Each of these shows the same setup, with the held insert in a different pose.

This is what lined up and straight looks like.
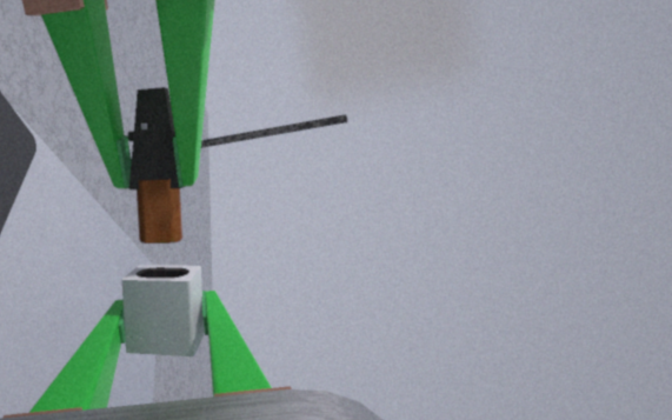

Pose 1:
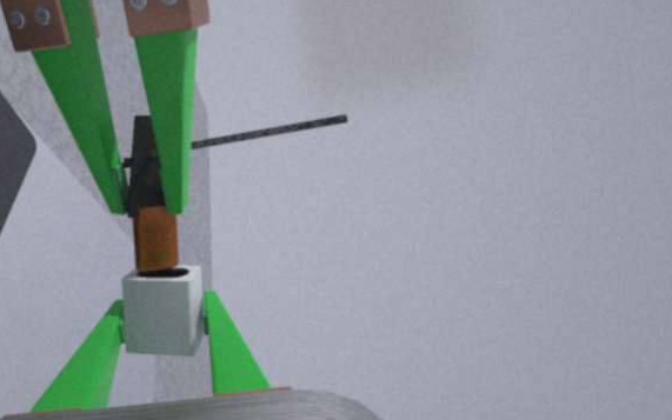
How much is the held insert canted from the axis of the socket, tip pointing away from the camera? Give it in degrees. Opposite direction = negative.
0
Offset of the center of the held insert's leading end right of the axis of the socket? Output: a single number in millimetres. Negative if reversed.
-1.6
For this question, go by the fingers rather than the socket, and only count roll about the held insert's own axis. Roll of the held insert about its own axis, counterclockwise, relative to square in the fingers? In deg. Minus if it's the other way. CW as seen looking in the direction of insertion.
31
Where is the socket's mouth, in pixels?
(162, 272)

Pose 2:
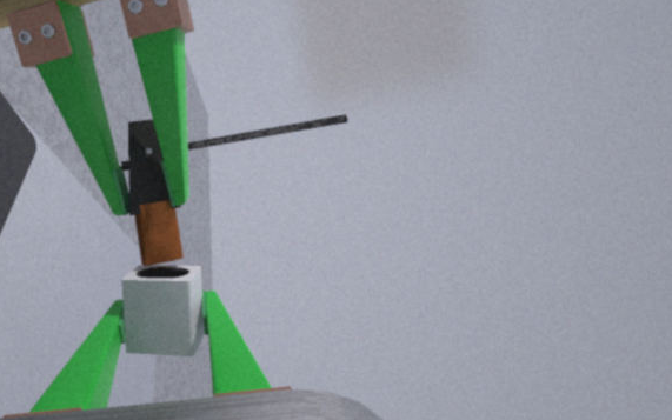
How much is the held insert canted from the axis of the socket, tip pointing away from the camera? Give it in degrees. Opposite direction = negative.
-9
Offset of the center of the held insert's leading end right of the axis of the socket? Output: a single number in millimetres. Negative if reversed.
0.3
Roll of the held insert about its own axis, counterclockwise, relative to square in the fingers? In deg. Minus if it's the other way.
26
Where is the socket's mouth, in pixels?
(162, 272)

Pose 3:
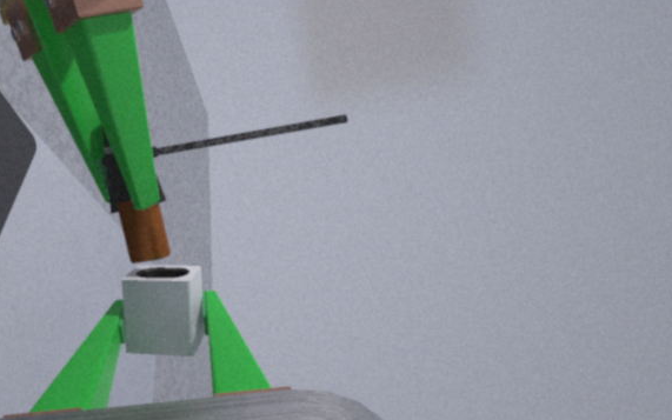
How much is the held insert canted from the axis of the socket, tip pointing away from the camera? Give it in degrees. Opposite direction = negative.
-3
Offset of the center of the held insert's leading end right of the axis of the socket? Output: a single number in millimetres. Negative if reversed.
-3.7
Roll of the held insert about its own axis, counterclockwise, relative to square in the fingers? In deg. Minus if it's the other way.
31
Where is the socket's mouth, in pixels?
(162, 272)
